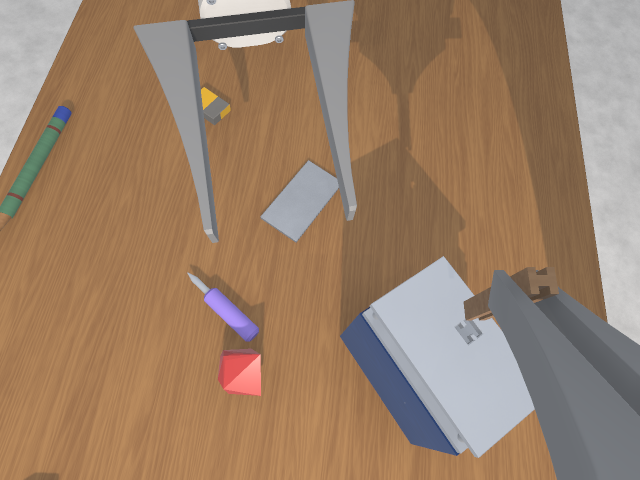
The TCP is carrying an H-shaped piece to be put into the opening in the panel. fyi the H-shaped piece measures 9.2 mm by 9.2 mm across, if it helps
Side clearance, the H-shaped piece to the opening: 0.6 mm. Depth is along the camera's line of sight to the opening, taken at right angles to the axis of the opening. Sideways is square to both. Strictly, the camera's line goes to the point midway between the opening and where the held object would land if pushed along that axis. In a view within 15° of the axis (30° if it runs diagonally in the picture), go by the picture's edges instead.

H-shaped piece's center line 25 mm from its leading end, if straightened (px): (499, 298)
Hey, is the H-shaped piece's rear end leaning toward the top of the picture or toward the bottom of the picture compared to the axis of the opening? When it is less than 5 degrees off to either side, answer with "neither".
neither
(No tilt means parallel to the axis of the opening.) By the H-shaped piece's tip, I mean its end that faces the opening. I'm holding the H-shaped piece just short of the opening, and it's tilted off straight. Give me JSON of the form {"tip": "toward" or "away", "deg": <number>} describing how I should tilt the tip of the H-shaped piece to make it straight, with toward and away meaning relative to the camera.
{"tip": "toward", "deg": 6}
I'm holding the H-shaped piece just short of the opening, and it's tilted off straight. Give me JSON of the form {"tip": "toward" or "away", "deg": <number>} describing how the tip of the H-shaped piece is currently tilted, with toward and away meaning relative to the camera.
{"tip": "away", "deg": 6}
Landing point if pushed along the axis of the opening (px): (458, 318)
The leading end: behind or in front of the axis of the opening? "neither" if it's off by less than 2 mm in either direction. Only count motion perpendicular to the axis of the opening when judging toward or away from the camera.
In front
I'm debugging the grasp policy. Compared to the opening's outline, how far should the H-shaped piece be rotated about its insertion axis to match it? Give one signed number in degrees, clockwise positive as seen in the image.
-33°
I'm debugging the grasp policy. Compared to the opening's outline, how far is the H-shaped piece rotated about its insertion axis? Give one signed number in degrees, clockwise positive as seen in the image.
33°
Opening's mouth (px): (469, 330)
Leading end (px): (473, 311)
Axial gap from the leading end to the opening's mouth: 19.3 mm
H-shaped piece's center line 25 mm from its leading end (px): (494, 302)
